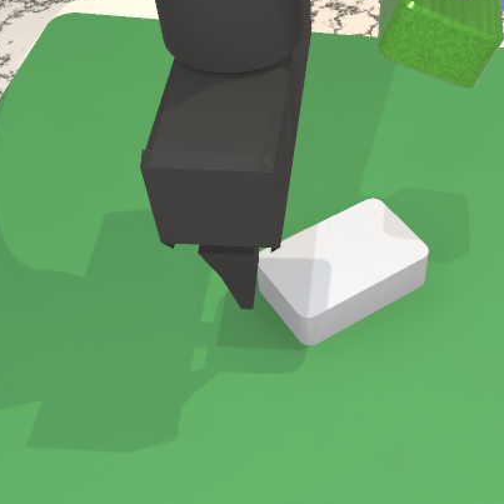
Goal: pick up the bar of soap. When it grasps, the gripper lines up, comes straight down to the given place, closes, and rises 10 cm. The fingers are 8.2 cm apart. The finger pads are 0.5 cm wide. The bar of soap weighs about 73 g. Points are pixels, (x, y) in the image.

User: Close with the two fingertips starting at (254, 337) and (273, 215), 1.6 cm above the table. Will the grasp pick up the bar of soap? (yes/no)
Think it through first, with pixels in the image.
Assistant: Way in: clear.
The fingers overlap it by 0.7 cm from their tips.
They meet a corner or a slope.
That's too steep for friction to hold.
Answer: no
